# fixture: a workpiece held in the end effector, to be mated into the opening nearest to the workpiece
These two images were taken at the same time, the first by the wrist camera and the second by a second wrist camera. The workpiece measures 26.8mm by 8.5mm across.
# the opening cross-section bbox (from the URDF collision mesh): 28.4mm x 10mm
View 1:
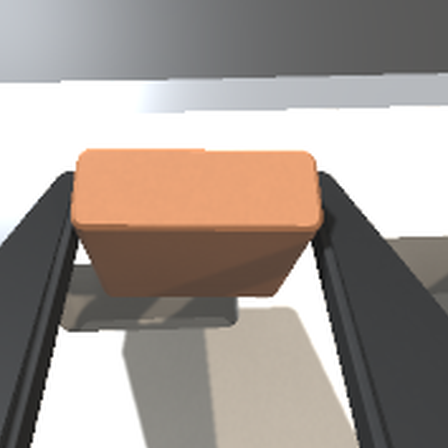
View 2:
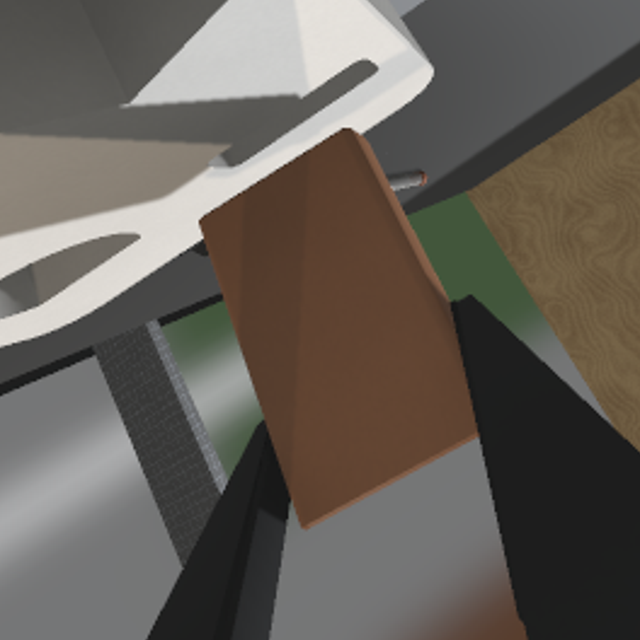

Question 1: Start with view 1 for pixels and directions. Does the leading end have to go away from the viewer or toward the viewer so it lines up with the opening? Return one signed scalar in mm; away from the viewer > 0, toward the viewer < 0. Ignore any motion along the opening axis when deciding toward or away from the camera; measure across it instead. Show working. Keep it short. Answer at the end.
View 1: leading end at (191, 266), opening at (149, 294)
View 2: leading end at (282, 179), opening at (294, 116)
Let g be the gap along the axis, d the offset away from view 1's camera, and s the offset to the right in view 1
s ≈ 6.7 mm
In view 1 it looks 2.8 mm out along the axis: 0.36 g + 0.93 d - 0.07 s = 2.8
In view 2 it looks 7.3 mm out along the axis: 0.95 g + 0.28 d + 0.1 s = 7.3
Solving: g = 6.7 mm, d = 0.9 mm
Answer: -0.9
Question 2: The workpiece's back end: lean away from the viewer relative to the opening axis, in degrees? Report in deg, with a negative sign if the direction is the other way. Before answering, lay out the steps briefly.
If it were straight, the workpiece would be seen about 23° from end-on
It's seen about 10° from end-on
Its back end leans 23 - 10 = 13° toward the viewer, so its leading end points away from the viewer
Answer: -13
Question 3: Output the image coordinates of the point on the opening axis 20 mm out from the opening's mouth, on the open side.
(144, 235)
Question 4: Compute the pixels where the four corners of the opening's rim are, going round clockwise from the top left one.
(64, 264), (236, 259), (240, 327), (56, 332)
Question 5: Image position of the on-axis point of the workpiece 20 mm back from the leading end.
(193, 234)
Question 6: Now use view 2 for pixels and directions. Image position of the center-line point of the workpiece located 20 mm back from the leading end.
(336, 305)
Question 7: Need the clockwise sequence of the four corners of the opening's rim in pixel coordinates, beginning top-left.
(201, 166), (363, 55), (382, 69), (234, 168)
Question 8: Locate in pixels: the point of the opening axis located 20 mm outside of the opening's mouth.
(362, 235)
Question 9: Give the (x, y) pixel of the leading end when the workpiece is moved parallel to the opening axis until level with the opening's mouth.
(262, 141)
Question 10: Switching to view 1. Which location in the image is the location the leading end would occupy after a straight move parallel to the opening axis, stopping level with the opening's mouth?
(191, 284)
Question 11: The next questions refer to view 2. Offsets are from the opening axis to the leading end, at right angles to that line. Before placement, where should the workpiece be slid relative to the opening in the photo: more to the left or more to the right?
It should be slid more to the right.
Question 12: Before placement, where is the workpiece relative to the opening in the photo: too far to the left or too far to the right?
It's too far to the left.
